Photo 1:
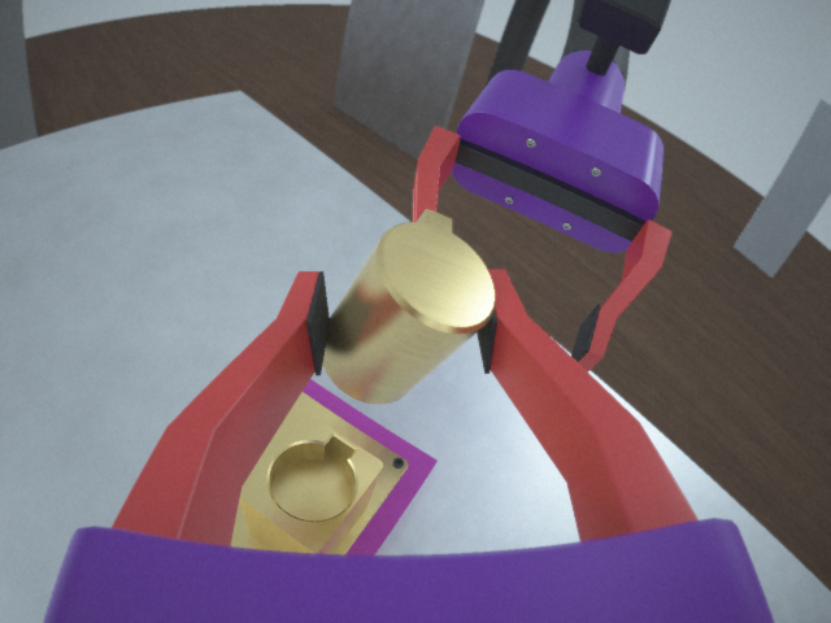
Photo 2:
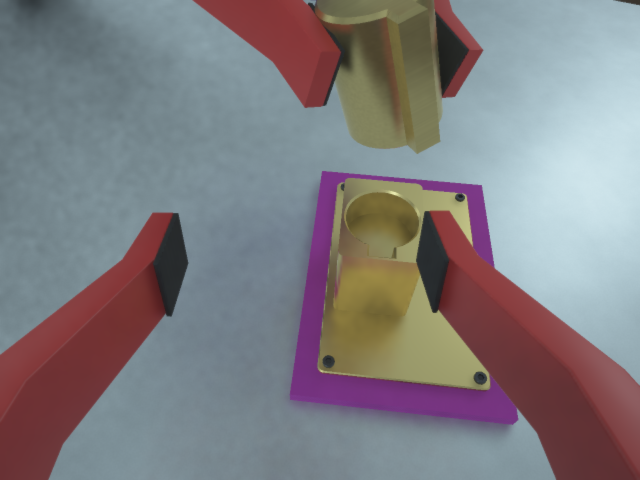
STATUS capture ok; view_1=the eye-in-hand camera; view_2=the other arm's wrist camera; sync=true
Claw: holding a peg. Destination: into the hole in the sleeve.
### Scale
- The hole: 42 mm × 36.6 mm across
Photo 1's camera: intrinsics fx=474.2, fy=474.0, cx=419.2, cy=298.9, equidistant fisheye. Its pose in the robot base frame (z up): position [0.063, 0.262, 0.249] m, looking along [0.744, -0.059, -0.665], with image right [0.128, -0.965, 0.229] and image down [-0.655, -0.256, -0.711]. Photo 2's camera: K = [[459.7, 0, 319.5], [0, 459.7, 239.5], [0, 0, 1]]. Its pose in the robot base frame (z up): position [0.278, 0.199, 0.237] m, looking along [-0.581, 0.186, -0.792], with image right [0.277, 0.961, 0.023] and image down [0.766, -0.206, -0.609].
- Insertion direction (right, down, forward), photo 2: [-0.02, 0.61, 0.79]
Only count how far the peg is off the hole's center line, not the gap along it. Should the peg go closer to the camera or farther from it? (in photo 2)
Farther
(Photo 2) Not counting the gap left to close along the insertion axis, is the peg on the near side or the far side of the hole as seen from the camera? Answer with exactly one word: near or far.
near
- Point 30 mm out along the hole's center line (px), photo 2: [391, 174]
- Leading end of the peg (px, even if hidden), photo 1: [368, 356]
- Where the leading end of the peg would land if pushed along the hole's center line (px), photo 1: [344, 459]
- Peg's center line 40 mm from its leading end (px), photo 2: [374, 7]
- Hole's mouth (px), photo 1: [312, 479]
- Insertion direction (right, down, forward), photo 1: [-0.23, 0.71, 0.67]
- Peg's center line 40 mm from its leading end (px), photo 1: [430, 284]
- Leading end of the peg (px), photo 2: [394, 119]
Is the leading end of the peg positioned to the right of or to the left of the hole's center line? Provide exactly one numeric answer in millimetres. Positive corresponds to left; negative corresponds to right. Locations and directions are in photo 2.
+3.0
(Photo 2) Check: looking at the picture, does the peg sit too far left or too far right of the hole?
Too far left
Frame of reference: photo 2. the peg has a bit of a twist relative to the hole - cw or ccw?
ccw
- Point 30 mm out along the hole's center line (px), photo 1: [316, 446]
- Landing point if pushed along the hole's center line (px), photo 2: [371, 242]
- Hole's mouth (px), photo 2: [382, 217]
